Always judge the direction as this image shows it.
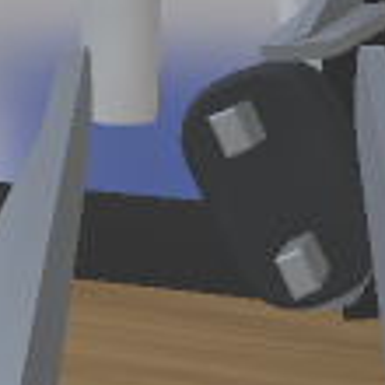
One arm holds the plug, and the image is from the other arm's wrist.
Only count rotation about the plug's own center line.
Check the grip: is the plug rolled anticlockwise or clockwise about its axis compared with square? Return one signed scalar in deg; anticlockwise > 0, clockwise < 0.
+21.0

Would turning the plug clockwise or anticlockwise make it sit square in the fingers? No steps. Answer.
Clockwise
